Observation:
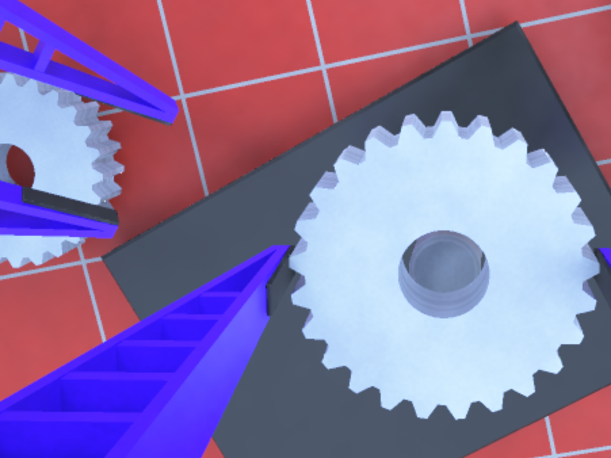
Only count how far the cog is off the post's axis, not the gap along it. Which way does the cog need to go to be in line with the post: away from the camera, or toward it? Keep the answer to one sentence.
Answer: It needs to go away from the camera.

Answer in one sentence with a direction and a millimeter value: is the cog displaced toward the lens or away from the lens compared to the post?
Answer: It is displaced 4.3 mm toward the lens.

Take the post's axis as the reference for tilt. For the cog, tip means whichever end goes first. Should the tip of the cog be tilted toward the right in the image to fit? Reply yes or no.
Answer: yes

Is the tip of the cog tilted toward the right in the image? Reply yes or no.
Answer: no

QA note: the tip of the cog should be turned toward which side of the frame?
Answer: Right
